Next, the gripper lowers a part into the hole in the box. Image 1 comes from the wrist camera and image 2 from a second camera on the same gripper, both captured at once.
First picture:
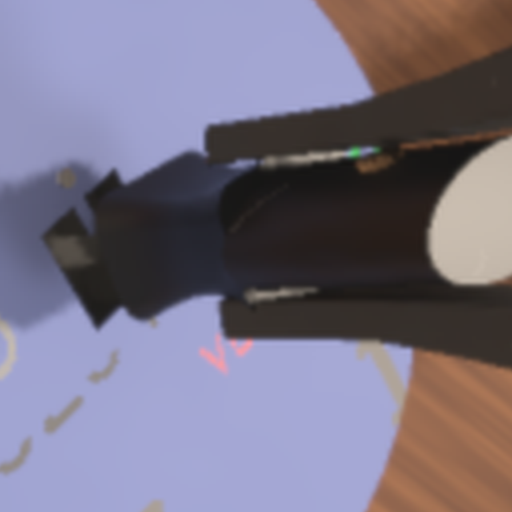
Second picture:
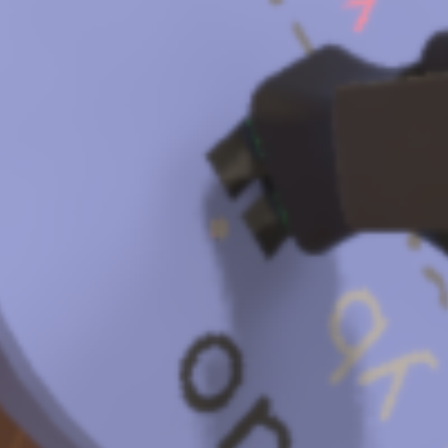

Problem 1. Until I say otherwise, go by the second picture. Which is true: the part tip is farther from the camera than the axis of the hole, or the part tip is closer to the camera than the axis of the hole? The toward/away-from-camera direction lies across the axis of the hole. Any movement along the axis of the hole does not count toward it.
Closer
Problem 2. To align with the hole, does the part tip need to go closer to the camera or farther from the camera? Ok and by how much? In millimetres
Farther, 1.1 mm
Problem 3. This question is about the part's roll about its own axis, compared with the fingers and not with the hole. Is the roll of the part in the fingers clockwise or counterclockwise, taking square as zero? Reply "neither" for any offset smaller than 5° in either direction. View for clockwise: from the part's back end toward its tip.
Counterclockwise
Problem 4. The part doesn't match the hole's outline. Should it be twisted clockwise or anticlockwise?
anticlockwise
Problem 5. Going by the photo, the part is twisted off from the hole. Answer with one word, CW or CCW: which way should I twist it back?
CCW
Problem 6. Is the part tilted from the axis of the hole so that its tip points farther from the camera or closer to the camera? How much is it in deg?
Farther, 1.2°
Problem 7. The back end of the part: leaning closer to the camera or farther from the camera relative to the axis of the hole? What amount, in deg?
Closer, 1.2°
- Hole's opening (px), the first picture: x=106, y=249
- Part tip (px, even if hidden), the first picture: x=132, y=237
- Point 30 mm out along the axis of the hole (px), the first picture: x=336, y=239
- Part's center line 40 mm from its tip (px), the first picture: x=467, y=210
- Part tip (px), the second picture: x=283, y=151
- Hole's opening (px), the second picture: x=276, y=168
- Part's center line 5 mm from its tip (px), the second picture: x=322, y=149
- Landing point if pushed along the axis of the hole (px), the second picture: x=266, y=152
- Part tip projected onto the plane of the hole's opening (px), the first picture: x=117, y=238
